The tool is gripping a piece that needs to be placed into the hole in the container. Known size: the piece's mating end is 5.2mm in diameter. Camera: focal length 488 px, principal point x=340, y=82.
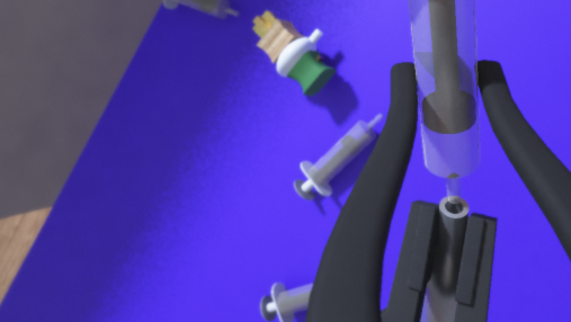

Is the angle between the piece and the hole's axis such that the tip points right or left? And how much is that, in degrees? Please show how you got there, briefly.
Tip at x=454, y=199
50 mm back along its center line: x=446, y=67
If it were straight, that would be at x=464, y=75
The difference has a component of 18.9 px left
At about 3.66 px/mm, that's 18.9 / 3.66 = 5.2 mm
Its tail end leans asin(5.2 / 50) = 6° that way, so its tip points right
=> 6 degrees right
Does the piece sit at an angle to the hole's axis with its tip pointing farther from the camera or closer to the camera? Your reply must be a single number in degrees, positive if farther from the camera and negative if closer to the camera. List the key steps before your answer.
Tip at x=454, y=199
50 mm back along its center line: x=446, y=67
If it were straight, that would be at x=464, y=75
The difference has a component of 8.5 px farther from the camera
At about 1.97 px/mm, that's 8.5 / 1.97 = 4.3 mm
Its tail end leans asin(4.3 / 50) = 5° that way, so its tip points closer to the camera
=> -5
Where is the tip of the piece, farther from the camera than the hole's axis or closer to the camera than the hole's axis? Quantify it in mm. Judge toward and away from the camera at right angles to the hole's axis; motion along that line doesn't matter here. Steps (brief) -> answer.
Tip at x=454, y=199, hole at x=454, y=206
Gap along the axis ≈ 1.6 mm
Pushed straight in, it lands at x=454, y=202
Its miss has a component of 3.9 px farther from the camera
Scale that way ≈ 2.3 px/mm
Offset = 3.9 / 2.3 = 1.7 mm
=> 1.7 mm farther
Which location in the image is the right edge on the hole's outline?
x=463, y=207
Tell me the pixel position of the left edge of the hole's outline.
x=445, y=205
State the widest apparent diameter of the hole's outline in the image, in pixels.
19
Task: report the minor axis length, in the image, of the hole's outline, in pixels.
14
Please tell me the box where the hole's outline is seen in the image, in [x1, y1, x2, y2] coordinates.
[445, 199, 463, 213]
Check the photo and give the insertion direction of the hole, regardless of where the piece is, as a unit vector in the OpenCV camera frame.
[0.08, 0.82, 0.57]
